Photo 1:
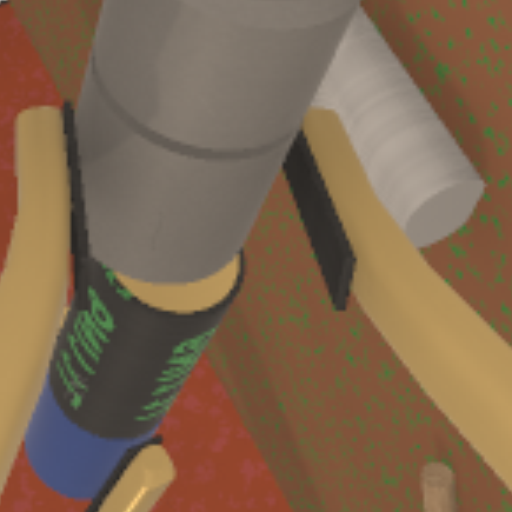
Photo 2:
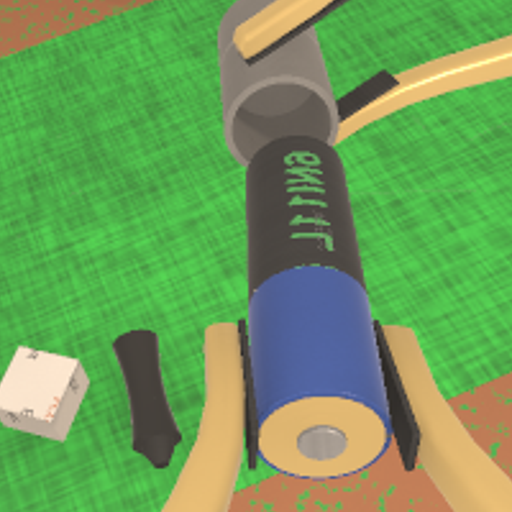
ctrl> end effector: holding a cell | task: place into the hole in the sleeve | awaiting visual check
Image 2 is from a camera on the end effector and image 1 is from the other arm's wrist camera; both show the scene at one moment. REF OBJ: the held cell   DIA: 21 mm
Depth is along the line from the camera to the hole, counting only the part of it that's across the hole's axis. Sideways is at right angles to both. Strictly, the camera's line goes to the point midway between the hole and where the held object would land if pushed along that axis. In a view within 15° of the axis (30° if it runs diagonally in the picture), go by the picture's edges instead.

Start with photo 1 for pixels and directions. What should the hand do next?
Move the cell 5 mm left and 2 mm towards the camera. Then push it straight in.
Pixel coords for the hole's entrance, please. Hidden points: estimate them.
(153, 199)
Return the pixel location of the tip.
(172, 249)
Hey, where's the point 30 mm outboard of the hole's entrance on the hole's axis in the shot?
(111, 314)
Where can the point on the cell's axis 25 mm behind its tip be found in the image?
(133, 331)
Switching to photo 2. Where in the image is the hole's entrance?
(281, 128)
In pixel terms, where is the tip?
(294, 177)
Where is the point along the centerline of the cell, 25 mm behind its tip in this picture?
(302, 250)
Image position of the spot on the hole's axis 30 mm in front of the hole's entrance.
(295, 208)
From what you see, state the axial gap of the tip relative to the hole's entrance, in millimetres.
12
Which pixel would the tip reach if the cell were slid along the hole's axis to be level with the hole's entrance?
(289, 147)
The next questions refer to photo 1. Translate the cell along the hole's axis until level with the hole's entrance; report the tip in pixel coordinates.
(192, 199)
